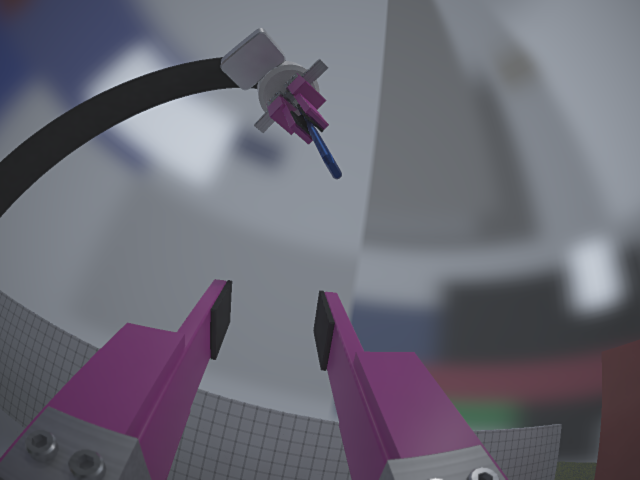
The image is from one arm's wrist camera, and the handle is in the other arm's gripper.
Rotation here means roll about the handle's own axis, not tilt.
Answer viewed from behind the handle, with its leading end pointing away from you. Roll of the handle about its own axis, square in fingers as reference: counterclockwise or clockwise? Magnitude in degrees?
16° counterclockwise

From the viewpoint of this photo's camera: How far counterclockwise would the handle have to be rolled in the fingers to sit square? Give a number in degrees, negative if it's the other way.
16

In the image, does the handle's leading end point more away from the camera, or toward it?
toward

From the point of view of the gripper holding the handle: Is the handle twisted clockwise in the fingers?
no
